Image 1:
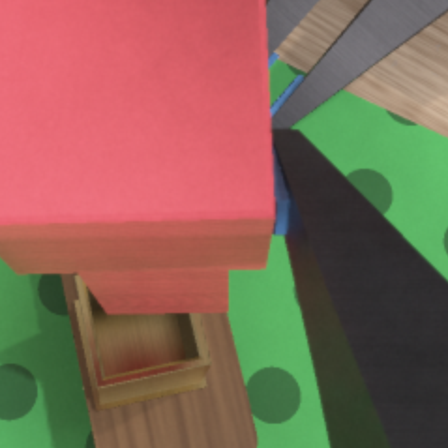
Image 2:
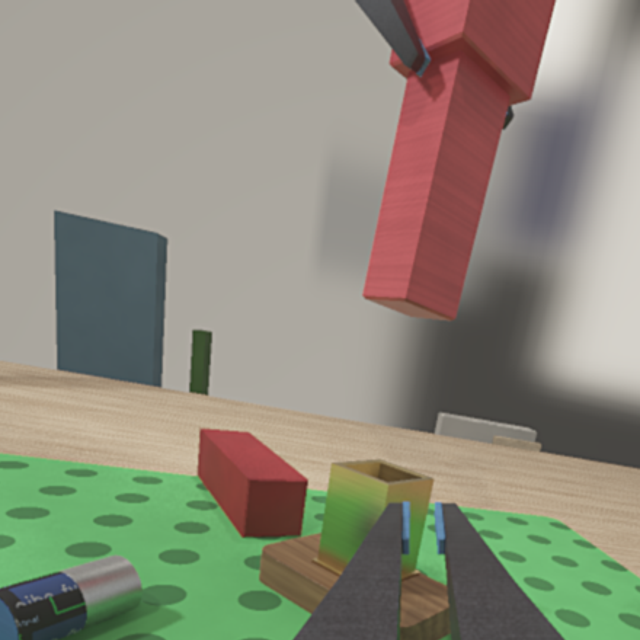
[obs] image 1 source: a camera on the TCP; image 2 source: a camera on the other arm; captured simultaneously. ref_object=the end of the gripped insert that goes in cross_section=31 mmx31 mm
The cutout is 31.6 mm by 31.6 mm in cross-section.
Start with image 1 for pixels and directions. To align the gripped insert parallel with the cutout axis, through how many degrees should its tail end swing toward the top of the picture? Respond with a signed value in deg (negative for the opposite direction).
1
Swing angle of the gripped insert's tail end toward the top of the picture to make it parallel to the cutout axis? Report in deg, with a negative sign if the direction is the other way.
1
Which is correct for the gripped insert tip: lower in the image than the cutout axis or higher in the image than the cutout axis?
higher
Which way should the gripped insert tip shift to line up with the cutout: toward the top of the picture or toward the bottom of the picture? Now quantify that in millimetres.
down, 4 mm
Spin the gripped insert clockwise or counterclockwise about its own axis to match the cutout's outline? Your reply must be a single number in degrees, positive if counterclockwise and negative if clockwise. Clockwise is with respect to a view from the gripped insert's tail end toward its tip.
12
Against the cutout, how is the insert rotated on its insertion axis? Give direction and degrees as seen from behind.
Clockwise 12°
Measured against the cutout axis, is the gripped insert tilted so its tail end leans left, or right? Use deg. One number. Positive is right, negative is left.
-5
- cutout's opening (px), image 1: (142, 319)
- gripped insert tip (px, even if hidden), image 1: (167, 255)
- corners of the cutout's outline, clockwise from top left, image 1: (85, 282), (177, 263), (199, 356), (105, 376)
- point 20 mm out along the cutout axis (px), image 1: (143, 308)
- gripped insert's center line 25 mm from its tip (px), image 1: (161, 234)
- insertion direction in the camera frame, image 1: [0.01, 0.31, 0.95]
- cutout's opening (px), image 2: (383, 470)
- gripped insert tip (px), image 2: (408, 309)
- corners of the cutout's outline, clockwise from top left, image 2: (340, 463), (380, 460), (425, 476), (387, 481)
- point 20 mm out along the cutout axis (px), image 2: (390, 432)
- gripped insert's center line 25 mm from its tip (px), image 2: (421, 252)
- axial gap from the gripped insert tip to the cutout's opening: 77 mm
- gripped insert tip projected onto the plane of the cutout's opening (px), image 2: (379, 472)
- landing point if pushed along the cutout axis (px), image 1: (158, 308)
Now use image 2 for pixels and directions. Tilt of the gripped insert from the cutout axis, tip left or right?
left
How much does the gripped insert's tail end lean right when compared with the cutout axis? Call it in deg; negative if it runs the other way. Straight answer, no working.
3
